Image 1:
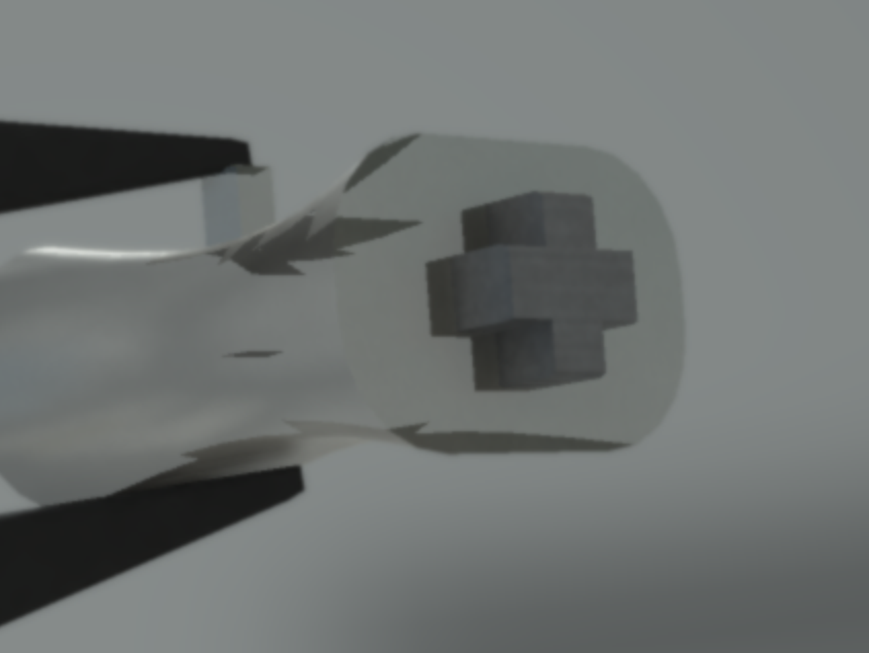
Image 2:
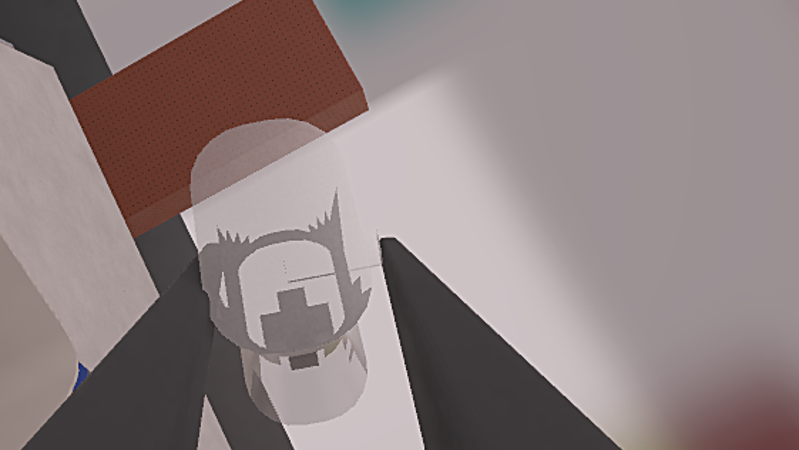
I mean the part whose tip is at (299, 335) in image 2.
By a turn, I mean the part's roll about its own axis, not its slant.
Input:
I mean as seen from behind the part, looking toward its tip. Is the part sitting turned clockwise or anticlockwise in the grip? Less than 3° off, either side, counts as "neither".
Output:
Anticlockwise

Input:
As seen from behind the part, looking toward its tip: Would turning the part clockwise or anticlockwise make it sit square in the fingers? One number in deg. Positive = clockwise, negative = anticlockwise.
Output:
9

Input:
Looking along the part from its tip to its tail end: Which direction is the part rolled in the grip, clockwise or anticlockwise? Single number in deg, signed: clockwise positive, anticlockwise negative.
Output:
9

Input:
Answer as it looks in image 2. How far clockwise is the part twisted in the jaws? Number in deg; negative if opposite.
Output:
-9

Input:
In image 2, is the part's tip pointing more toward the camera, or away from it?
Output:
Away
